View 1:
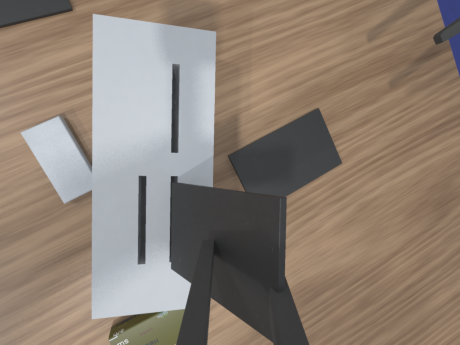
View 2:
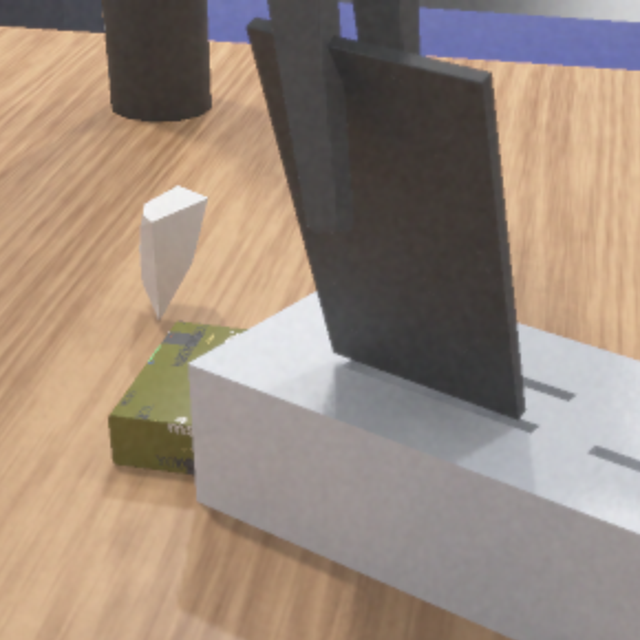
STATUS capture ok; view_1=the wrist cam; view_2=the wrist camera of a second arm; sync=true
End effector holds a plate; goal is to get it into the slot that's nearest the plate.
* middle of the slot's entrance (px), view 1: [173, 219]
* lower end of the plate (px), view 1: [173, 225]
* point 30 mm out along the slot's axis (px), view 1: [177, 231]
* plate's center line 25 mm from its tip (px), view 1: [193, 233]
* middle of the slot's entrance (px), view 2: [437, 394]
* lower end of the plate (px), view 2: [426, 381]
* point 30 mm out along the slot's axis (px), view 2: [445, 278]
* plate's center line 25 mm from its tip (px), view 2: [412, 305]
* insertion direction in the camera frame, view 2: [-0.03, 0.79, 0.61]
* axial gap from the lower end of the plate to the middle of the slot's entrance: 2.6 mm
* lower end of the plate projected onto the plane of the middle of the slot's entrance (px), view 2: [425, 390]
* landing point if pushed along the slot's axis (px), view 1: [173, 224]

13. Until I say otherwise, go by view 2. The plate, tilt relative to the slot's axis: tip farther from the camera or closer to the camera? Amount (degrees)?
19 degrees farther

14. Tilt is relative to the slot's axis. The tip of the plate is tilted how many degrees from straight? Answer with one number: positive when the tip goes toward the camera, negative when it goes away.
-19°

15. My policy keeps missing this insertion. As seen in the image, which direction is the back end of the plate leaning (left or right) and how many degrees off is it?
Left, 10 degrees

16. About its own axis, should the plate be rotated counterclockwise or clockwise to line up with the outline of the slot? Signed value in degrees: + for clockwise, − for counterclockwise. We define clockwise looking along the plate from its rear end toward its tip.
0

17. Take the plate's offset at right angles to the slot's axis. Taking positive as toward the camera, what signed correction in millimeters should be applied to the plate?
+1.6 mm

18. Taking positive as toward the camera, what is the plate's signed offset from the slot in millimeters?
-1.6 mm

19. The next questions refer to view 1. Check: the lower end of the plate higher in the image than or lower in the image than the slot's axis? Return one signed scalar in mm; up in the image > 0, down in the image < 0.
-3.3

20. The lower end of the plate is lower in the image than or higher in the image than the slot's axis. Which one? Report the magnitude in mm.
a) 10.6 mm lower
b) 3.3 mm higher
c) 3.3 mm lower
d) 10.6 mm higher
c

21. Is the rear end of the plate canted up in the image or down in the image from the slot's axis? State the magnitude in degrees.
0 degrees
